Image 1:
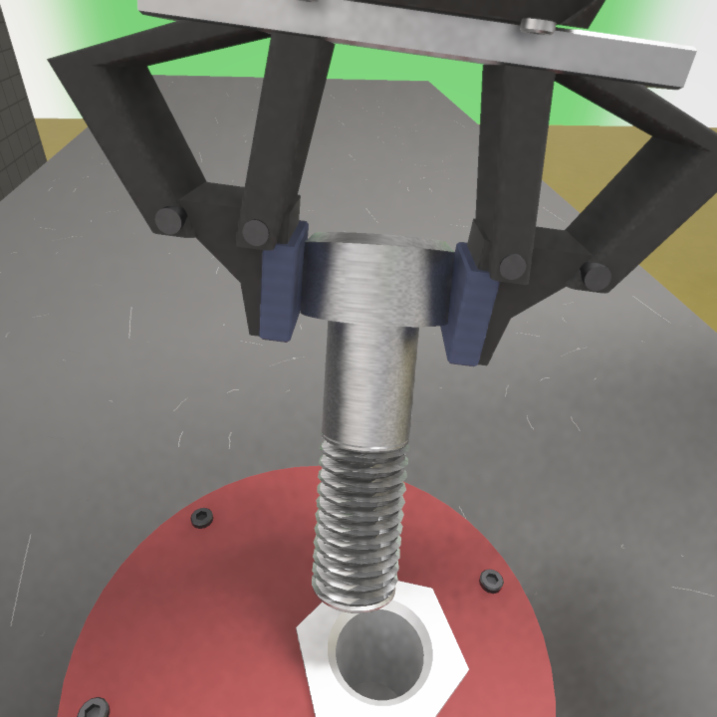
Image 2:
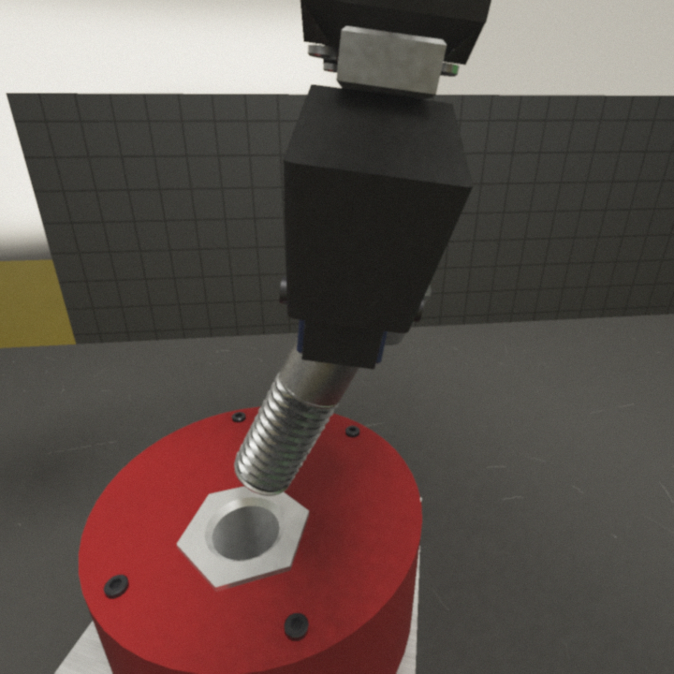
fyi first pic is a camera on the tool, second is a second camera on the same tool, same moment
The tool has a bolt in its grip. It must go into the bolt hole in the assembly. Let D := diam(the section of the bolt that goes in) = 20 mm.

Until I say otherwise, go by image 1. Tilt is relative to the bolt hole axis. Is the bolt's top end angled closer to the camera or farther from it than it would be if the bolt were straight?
It's angled farther from the camera.

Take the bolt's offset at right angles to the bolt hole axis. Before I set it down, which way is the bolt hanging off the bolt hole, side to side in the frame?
Left

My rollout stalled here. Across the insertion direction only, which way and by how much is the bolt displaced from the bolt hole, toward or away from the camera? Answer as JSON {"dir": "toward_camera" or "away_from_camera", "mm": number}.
{"dir": "away_from_camera", "mm": 4.8}

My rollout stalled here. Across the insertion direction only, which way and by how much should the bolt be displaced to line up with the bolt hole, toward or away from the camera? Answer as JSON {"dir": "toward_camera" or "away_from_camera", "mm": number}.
{"dir": "toward_camera", "mm": 4.8}

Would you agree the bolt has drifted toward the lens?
No
